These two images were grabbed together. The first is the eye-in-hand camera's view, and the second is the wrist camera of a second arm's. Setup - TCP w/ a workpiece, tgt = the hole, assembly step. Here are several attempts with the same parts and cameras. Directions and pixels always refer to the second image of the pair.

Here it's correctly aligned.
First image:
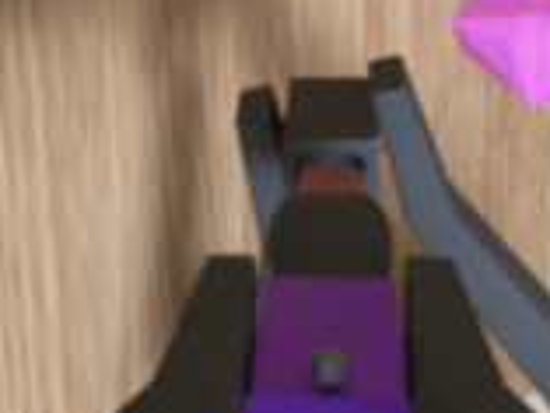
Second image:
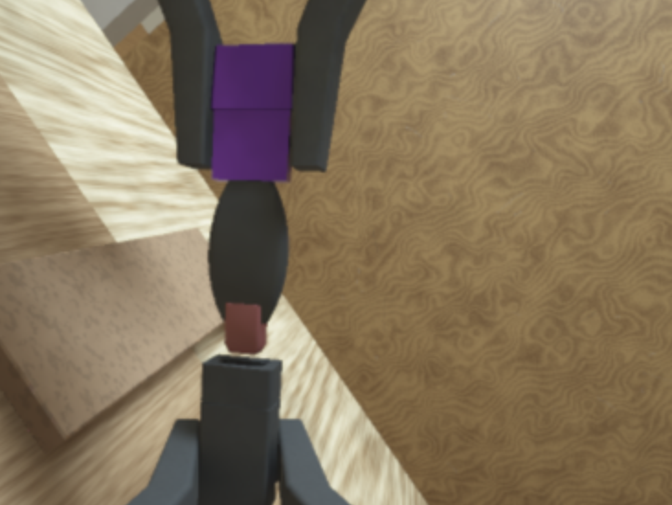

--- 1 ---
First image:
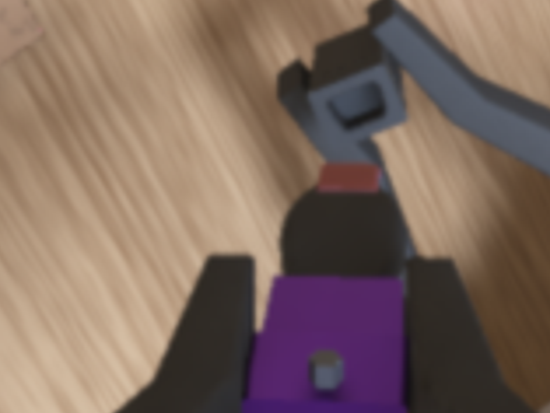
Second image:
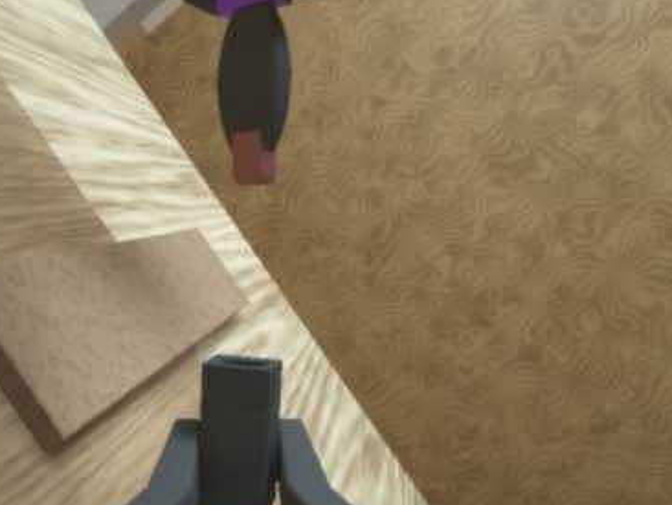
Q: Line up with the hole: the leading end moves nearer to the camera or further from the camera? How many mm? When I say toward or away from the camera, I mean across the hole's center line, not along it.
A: 2 mm nearer
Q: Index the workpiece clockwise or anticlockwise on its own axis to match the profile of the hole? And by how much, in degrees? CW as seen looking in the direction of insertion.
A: 23° anticlockwise
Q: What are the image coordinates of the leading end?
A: [252, 184]

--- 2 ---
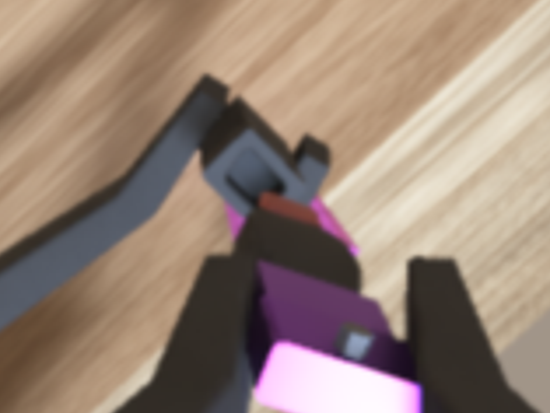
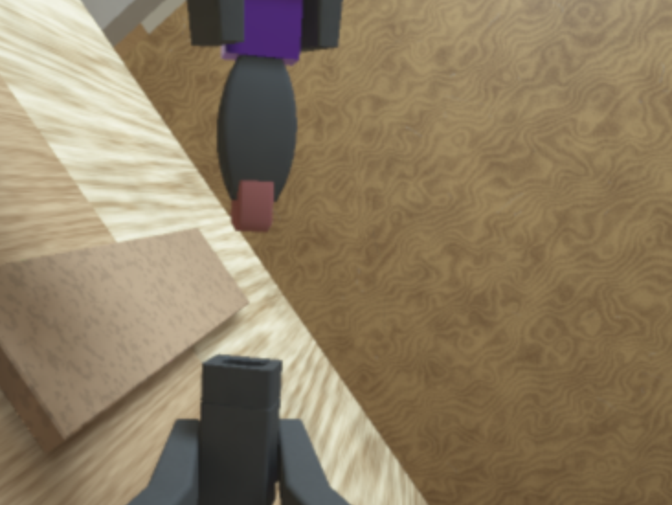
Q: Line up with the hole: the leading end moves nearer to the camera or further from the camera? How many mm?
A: 2 mm nearer
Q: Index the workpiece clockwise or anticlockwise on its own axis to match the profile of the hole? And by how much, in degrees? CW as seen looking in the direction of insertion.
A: 26° clockwise
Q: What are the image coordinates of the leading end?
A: [252, 231]

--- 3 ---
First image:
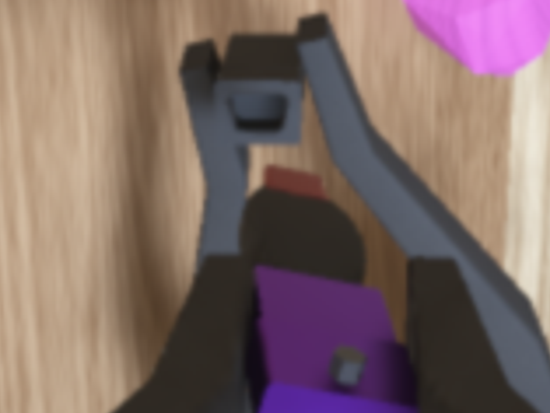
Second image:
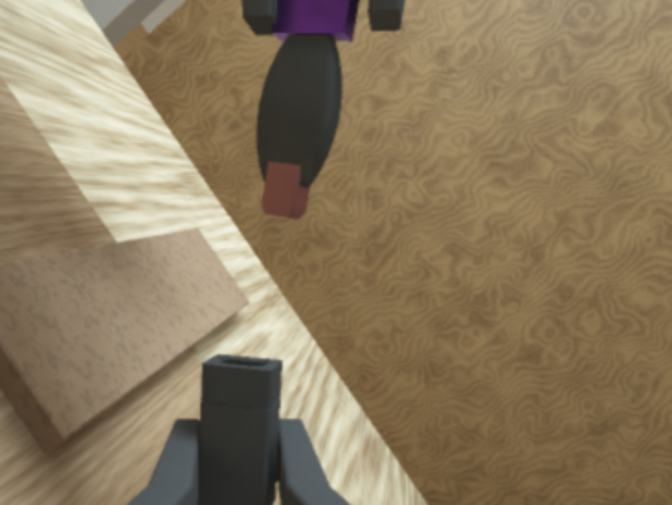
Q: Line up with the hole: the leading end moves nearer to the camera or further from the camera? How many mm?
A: 1 mm further
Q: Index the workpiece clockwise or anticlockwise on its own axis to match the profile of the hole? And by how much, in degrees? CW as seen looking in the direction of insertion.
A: 15° anticlockwise
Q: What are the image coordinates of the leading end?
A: [280, 216]

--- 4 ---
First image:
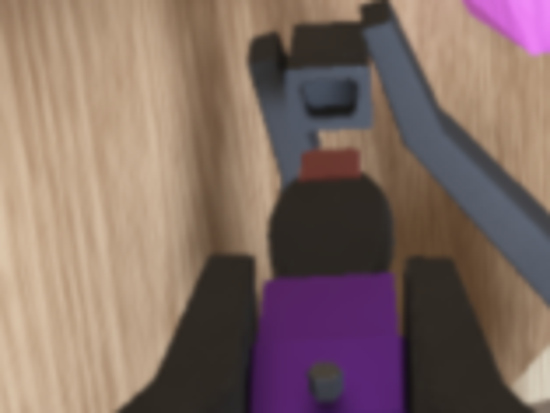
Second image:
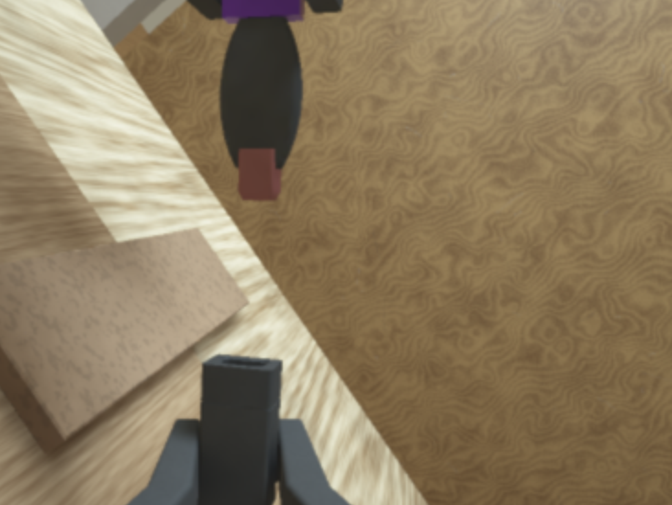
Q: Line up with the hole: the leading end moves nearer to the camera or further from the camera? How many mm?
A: 1 mm nearer
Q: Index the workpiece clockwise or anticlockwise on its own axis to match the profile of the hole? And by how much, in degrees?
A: 0°
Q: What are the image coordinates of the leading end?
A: [257, 200]
